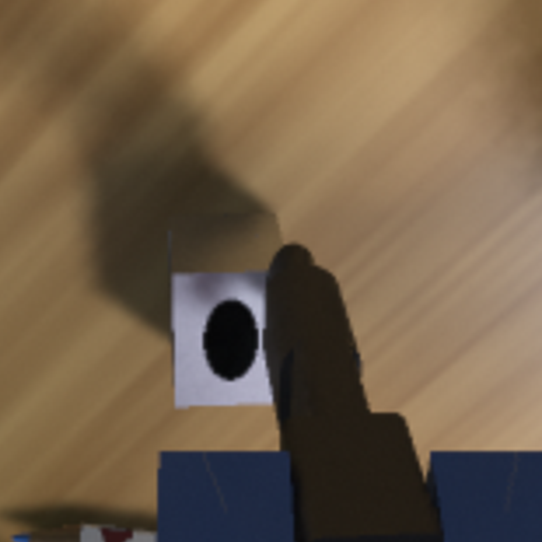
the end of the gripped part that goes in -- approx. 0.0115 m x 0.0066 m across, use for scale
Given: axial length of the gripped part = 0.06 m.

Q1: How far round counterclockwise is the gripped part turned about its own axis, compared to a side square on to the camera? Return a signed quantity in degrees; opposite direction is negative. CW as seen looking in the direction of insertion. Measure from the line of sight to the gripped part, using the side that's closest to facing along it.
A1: -14.5
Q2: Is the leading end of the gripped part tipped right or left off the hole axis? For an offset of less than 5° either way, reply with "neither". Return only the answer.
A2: neither
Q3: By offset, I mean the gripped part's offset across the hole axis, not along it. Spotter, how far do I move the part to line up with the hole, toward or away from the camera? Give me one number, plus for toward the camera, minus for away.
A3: -8.1 mm
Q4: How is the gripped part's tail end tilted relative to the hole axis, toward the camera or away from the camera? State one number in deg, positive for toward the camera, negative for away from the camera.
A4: -2.1
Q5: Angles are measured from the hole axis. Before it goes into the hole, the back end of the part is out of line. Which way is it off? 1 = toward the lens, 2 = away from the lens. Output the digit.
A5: 2
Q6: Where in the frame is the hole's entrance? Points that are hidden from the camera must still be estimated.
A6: (230, 340)
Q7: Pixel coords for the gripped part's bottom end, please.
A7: (291, 281)
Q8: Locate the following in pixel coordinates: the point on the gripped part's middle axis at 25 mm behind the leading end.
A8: (318, 391)
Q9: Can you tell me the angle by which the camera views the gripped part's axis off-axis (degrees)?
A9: 30.2
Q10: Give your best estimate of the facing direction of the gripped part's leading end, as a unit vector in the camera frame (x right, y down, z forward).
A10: [-0.07, -0.63, 0.77]
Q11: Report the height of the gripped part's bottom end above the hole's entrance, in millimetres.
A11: 2.6
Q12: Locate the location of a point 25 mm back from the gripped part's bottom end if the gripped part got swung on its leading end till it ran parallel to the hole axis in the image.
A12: (315, 385)
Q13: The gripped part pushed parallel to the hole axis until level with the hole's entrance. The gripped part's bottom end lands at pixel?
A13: (288, 272)
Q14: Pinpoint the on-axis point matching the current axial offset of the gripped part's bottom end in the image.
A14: (232, 350)
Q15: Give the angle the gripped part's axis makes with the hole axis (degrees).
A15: 2.1
